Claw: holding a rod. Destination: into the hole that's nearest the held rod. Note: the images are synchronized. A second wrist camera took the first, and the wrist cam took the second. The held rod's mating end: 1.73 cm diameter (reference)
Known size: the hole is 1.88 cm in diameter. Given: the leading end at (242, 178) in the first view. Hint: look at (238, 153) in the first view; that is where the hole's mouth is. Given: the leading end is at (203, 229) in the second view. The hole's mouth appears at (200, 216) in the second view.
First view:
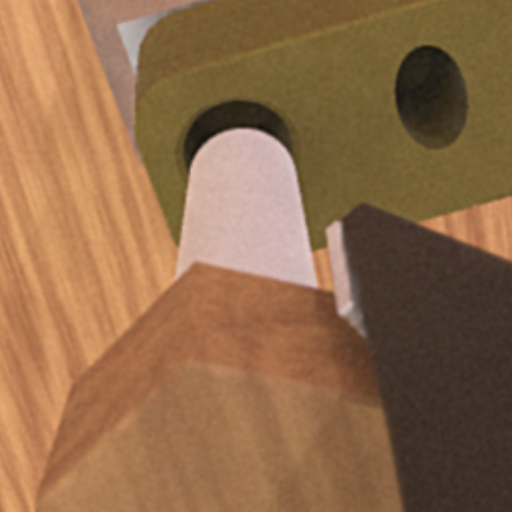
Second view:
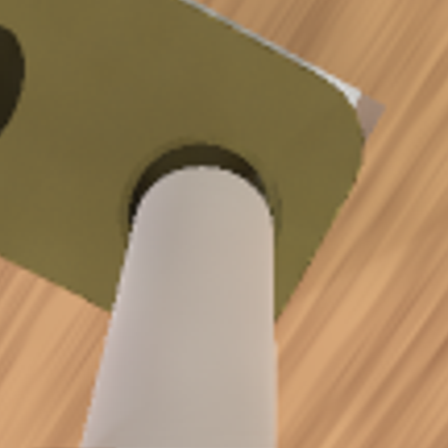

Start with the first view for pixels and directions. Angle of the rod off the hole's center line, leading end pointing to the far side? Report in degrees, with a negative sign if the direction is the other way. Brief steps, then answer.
If it were straight, the rod would be seen about 29° from end-on
It's seen about 17° from end-on
Its back end leans 29 - 17 = 12° to the near side, so its leading end points to the far side
Final answer: 12

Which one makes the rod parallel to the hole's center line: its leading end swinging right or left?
Left
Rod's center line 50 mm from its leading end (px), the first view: (245, 306)
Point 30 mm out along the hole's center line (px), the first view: (251, 250)
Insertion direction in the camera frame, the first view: [-0.08, -0.46, 0.89]
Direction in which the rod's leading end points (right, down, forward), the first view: [-0.02, -0.27, 0.96]
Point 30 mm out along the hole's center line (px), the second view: (217, 267)
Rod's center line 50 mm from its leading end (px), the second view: (180, 438)
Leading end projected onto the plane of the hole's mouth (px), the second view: (199, 216)
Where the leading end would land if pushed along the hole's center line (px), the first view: (239, 153)
